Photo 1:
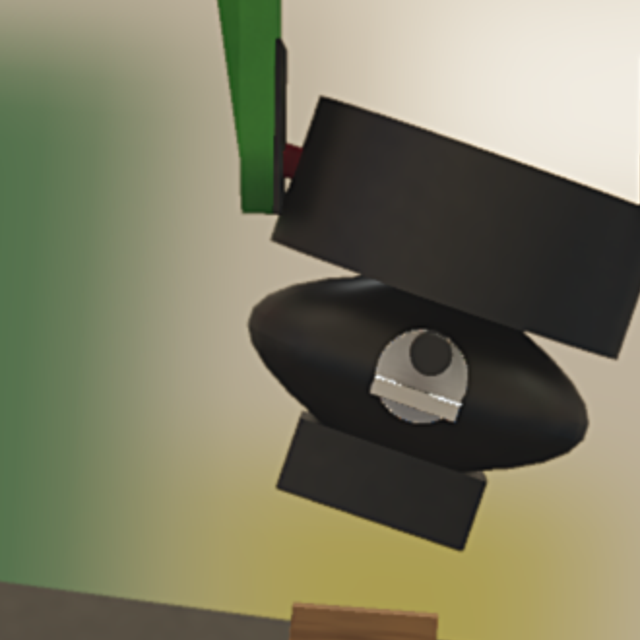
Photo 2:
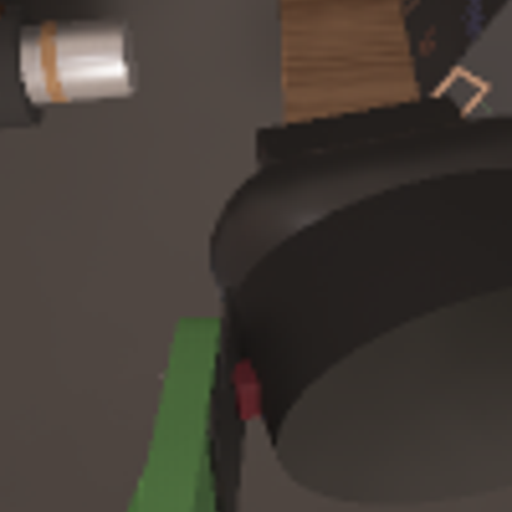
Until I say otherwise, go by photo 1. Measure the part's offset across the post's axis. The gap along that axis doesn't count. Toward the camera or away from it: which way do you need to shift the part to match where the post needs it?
Toward
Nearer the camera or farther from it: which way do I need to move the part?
Nearer the camera.
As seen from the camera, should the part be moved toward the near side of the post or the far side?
near
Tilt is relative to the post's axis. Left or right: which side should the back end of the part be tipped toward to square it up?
Left
